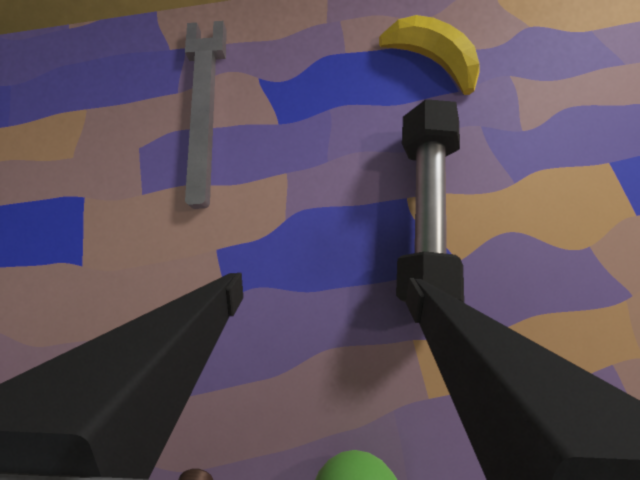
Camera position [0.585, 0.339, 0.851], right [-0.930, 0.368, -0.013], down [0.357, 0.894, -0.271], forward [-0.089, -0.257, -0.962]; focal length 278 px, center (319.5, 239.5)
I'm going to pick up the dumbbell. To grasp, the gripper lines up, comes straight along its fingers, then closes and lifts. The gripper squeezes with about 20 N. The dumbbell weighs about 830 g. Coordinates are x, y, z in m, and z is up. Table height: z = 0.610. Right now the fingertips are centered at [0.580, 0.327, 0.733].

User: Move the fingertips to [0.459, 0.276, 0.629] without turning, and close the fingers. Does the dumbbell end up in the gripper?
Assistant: Yes.

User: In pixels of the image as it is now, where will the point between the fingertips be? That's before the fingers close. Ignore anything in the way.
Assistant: [431, 192]

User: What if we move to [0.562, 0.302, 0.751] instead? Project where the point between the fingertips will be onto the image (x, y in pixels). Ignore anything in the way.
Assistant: [344, 204]

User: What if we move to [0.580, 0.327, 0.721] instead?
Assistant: [324, 290]

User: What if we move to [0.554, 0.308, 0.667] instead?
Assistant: [349, 257]

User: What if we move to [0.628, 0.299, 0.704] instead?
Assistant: [221, 277]

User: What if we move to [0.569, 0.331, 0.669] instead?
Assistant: [342, 297]

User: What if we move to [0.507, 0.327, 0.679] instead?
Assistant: [431, 253]

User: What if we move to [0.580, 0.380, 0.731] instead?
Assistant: [376, 419]

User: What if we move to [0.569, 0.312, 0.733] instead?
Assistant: [335, 245]
